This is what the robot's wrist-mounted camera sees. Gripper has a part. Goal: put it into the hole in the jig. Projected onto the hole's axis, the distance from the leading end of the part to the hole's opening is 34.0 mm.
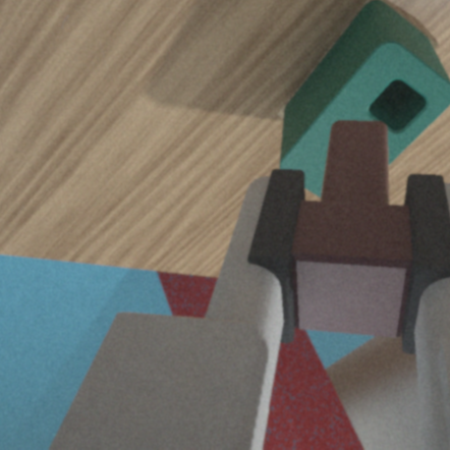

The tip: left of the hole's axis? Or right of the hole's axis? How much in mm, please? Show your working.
Tip at (358,145), hole at (397,107)
Gap along the axis ≈ 34.0 mm
Pushed straight in, it lands at (349,88)
Its miss has a component of 42.6 px left
Scale that way ≈ 3.27 px/mm
Offset = 42.6 / 3.27 = 13.0 mm
So: 13.0 mm left

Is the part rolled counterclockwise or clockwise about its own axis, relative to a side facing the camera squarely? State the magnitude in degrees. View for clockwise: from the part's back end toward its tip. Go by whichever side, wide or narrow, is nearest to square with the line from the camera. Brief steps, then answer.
Across its tip, its midline runs from (330,144) to (386,146)
Square to the camera, that would run from (330,144) to (386,146)
So it's rolled about 0°
So: 0°

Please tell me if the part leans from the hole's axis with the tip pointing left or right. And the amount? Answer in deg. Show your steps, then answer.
Tip at (358,145)
50 mm back along its center line: (349,287)
If it were straight, that would be at (379,288)
The difference has a component of 28.5 px left
At about 5.54 px/mm, that's 28.5 / 5.54 = 5.1 mm
Its back end leans asin(5.1 / 50) = 6° that way, so its tip points right
So: 6° right

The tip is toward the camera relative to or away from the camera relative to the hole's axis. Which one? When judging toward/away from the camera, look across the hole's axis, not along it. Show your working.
Tip at (358,145), hole at (397,107)
Gap along the axis ≈ 34.0 mm
Pushed straight in, it lands at (349,88)
Its miss has a component of 30.3 px toward the camera
Scale that way ≈ 2.89 px/mm
Offset = 30.3 / 2.89 = 10.5 mm
So: Toward

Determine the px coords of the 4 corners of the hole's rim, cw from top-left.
(396,76), (430,102), (398,135), (365,111)

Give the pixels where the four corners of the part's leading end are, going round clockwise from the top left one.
(330,119), (388,121), (384,169), (330,167)

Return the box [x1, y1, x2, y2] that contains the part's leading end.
[330, 119, 388, 169]

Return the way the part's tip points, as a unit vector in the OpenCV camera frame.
[0.15, -0.63, 0.76]

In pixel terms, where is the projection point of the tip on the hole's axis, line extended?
(415,165)
